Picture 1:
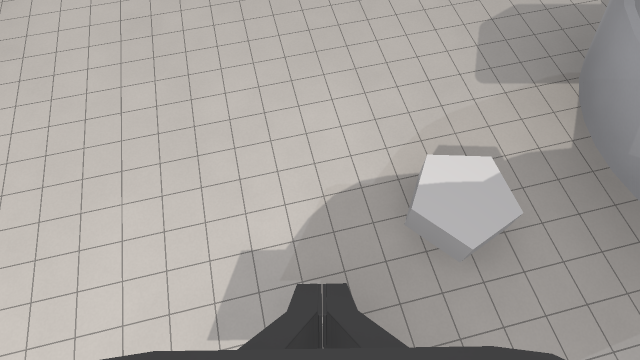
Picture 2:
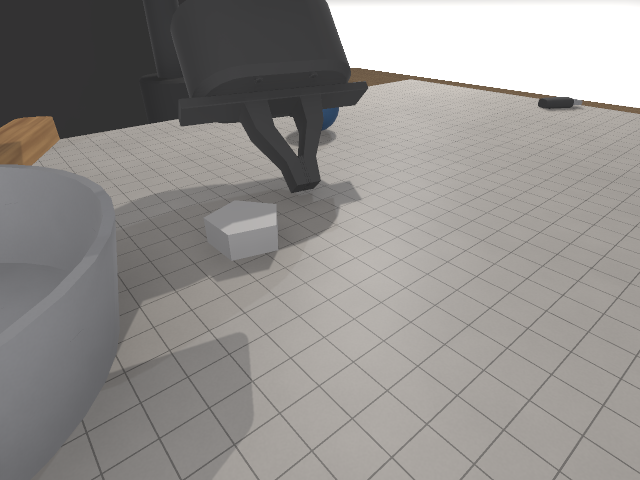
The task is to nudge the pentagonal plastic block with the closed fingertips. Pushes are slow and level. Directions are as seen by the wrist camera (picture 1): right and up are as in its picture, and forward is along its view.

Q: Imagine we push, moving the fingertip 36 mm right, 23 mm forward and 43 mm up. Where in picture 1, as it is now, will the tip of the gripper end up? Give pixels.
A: [420, 169]

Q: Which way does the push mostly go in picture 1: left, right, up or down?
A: up

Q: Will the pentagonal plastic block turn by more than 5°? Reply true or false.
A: true
